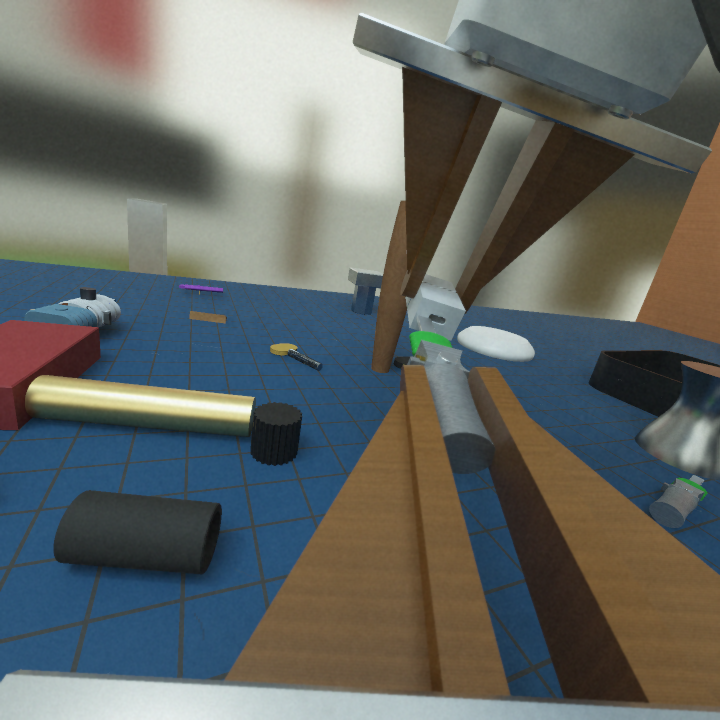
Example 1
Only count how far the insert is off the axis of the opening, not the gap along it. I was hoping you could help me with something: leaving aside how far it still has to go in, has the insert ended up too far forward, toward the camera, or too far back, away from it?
forward

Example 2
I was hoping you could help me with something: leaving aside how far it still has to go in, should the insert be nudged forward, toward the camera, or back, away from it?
back

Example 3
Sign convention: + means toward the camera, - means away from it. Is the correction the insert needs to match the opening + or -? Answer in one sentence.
The correction is -.

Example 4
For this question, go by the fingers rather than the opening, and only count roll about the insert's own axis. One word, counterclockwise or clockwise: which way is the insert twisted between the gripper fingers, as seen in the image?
clockwise

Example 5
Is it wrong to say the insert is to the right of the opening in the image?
Yes

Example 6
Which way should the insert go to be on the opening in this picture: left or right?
right
